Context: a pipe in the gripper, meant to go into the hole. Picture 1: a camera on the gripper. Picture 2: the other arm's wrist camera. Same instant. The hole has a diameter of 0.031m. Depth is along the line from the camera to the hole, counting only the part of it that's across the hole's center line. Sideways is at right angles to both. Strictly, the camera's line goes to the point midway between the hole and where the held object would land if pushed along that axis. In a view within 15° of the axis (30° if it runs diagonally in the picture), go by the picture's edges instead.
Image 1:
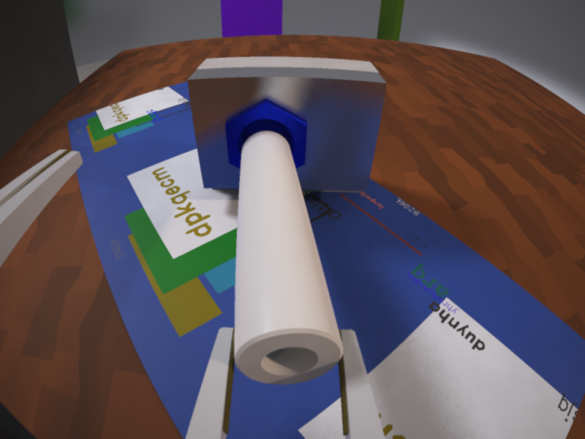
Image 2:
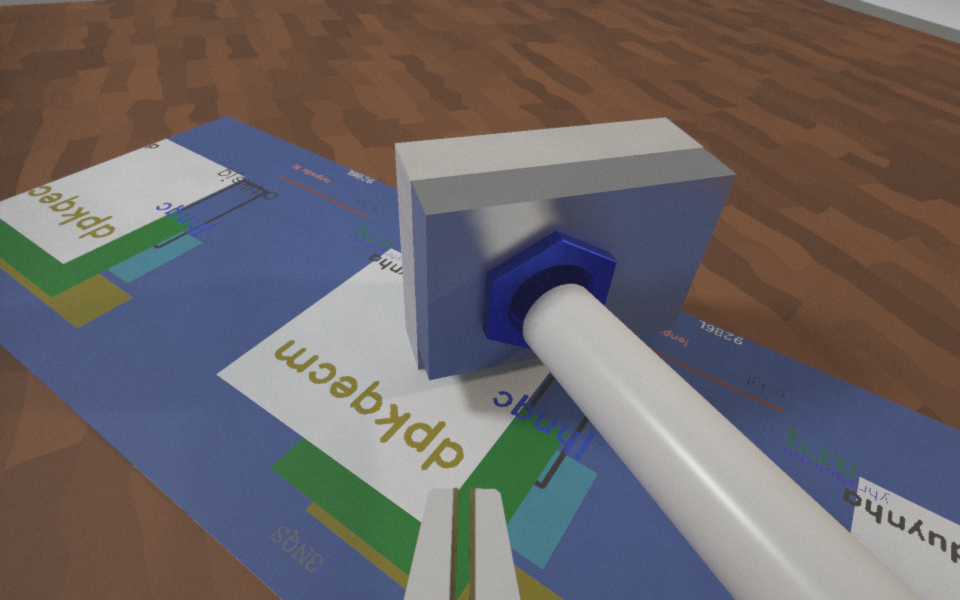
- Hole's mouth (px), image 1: (266, 144)
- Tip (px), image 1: (266, 154)
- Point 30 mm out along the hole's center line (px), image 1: (262, 172)
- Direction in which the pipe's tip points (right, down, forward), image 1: [-0.12, -0.57, 0.81]
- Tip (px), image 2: (558, 318)
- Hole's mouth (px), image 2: (551, 301)
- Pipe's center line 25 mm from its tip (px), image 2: (597, 360)
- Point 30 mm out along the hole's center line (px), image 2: (587, 361)
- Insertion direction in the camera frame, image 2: [-0.30, -0.65, 0.69]
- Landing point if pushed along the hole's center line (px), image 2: (551, 306)
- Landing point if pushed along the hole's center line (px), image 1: (266, 148)
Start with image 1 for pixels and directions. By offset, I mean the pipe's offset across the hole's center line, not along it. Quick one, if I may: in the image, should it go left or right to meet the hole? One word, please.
left
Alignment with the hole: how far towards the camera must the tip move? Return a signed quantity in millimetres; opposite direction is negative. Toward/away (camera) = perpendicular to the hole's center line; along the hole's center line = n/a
+2.7
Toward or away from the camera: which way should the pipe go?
Toward the camera
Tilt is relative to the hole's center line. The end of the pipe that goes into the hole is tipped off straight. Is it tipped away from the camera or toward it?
away
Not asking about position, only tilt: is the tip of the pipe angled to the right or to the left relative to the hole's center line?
Left
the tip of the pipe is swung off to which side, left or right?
left
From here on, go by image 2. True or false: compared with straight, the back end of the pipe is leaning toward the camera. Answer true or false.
true
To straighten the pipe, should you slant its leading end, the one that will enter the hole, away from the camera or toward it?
toward
